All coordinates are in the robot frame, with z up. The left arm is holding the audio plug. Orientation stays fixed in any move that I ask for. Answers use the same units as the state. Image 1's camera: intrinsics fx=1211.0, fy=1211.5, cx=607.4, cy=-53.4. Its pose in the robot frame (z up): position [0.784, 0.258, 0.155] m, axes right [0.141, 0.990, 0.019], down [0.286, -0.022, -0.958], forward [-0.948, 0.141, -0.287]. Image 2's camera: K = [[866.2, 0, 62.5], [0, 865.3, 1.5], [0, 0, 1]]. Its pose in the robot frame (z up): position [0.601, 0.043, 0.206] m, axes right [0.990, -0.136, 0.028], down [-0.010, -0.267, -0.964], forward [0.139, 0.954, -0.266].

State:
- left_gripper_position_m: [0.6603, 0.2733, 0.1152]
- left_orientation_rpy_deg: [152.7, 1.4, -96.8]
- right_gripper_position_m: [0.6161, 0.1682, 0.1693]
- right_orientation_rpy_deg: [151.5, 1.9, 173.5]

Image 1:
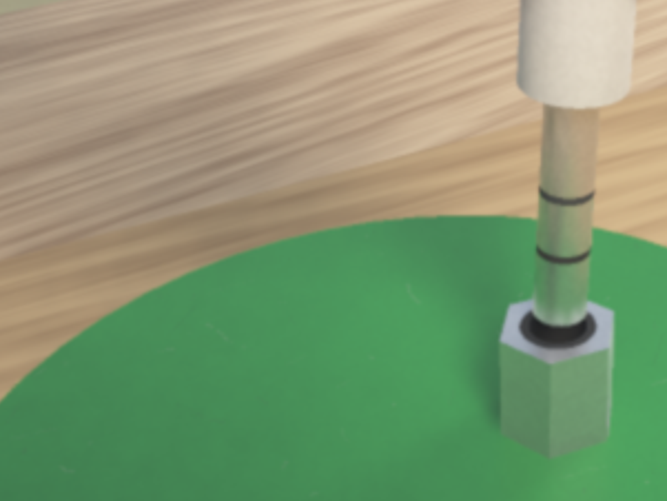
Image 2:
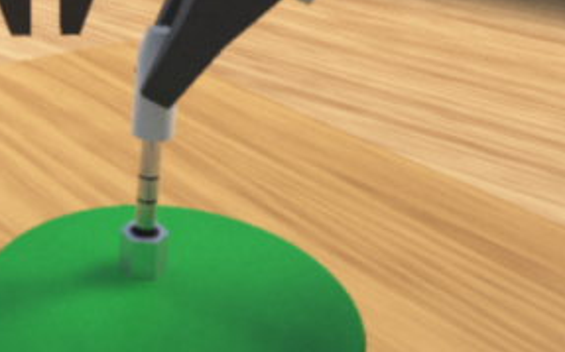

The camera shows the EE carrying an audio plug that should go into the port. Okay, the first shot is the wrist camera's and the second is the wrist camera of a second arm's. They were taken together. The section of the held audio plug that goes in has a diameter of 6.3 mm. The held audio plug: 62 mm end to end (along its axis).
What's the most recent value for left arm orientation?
[152.7, 1.4, -96.8]

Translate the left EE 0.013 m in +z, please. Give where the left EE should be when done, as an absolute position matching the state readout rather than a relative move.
[0.6603, 0.2733, 0.1282]
